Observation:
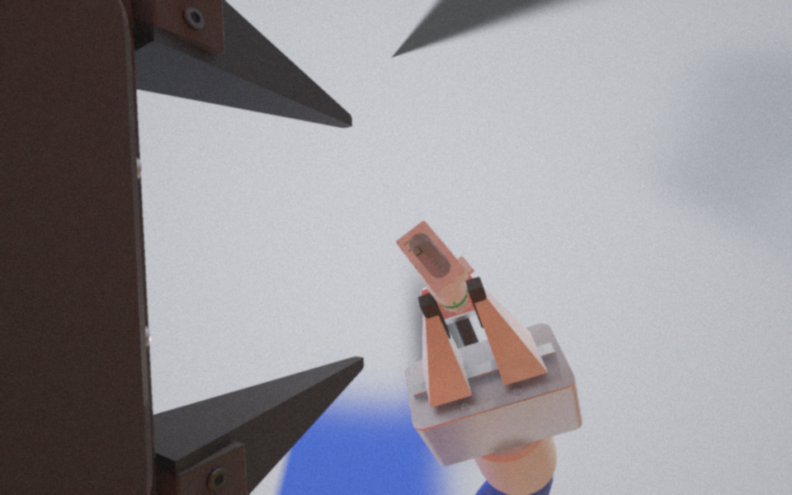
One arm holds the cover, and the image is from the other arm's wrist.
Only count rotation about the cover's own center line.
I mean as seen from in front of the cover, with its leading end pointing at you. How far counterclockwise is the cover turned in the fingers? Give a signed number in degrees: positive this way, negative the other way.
19.8
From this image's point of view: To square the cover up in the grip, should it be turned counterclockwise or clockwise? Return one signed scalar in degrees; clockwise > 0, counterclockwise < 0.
19.8
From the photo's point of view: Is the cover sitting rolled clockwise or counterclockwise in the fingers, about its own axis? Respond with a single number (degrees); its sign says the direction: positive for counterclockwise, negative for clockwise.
19.8
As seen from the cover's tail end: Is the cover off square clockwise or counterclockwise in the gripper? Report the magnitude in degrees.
clockwise, 19.8 degrees
